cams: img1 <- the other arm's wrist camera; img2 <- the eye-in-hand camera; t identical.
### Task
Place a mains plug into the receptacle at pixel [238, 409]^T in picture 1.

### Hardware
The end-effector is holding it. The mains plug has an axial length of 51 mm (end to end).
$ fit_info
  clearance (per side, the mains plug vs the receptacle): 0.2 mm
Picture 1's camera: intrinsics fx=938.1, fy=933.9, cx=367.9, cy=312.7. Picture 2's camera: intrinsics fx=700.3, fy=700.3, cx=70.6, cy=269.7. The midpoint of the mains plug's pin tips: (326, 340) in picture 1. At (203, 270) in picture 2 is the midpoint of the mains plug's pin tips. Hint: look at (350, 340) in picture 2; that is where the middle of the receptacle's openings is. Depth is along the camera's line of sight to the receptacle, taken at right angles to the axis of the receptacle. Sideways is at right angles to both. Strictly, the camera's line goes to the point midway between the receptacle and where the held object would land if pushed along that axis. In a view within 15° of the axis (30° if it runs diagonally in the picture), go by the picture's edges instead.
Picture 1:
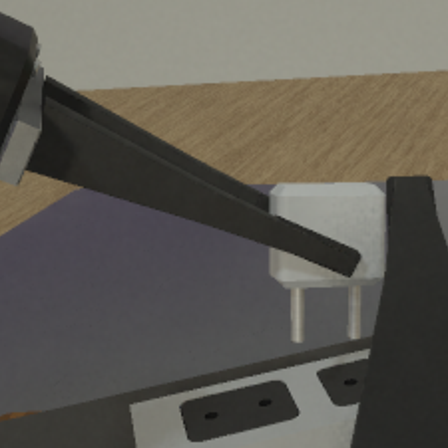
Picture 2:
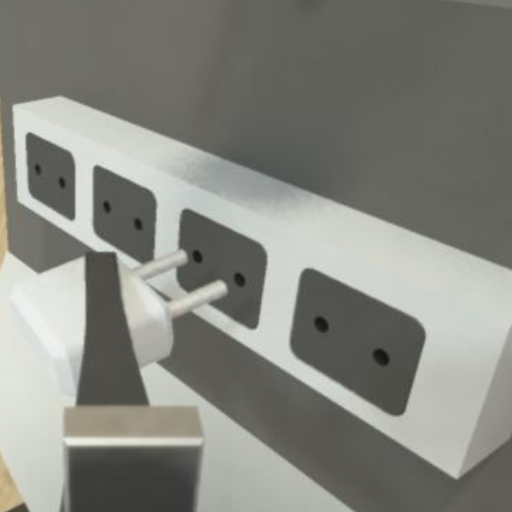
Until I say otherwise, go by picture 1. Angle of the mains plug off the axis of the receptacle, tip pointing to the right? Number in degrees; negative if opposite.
-8.5
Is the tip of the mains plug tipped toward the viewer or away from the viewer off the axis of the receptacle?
Toward
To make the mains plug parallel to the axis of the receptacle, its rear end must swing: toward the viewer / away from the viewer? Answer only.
Toward
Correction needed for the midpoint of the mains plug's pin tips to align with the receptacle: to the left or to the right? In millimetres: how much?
32.7 mm left
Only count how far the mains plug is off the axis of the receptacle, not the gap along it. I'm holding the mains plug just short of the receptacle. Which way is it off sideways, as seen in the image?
Right.
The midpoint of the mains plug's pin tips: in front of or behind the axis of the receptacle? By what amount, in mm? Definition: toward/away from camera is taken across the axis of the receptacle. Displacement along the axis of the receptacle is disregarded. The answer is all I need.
11.7 mm in front
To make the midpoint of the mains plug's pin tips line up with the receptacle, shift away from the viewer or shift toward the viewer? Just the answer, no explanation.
Away
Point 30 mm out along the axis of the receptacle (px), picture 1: (224, 332)
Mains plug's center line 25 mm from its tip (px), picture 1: (326, 265)
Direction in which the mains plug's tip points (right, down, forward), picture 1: [-0.01, 0.98, 0.21]
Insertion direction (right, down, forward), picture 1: [0.10, 0.90, 0.42]
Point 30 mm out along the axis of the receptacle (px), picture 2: (274, 379)
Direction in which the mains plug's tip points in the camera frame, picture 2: [0.90, -0.36, 0.26]
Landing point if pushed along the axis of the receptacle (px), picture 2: (270, 245)
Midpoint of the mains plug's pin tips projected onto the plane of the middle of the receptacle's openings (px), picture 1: (335, 410)
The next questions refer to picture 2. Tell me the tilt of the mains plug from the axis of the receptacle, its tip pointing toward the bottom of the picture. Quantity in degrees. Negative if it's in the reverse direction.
-0.3
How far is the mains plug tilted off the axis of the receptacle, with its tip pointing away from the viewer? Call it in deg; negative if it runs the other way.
-14.4
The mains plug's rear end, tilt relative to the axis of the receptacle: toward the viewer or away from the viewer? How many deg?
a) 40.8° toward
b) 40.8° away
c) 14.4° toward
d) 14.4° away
d
